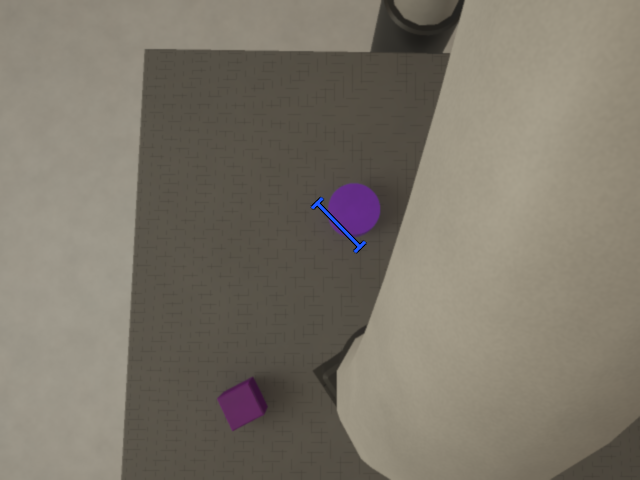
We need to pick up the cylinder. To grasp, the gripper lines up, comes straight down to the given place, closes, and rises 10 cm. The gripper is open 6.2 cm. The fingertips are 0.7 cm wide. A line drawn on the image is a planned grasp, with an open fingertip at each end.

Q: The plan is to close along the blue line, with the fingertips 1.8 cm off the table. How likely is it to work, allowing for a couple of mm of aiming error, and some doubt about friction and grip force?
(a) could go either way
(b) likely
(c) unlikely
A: c

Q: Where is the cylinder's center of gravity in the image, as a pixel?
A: (353, 211)
